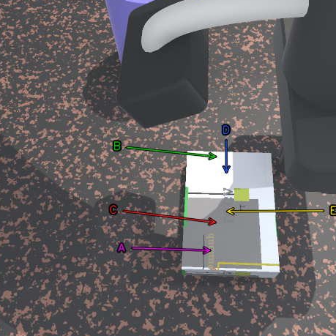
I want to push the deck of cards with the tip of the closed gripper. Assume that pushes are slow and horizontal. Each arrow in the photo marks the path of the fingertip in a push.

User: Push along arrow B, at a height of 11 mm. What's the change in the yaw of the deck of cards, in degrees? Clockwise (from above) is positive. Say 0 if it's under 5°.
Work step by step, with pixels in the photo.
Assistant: The push goes from (126, 147) to (215, 156).
In the photo, it goes mostly right.
The center of mass is at (228, 211).
The push's line passes above the center of mass.
Pushing right, above the center of mass, turns it clockwise.
Answer: 27
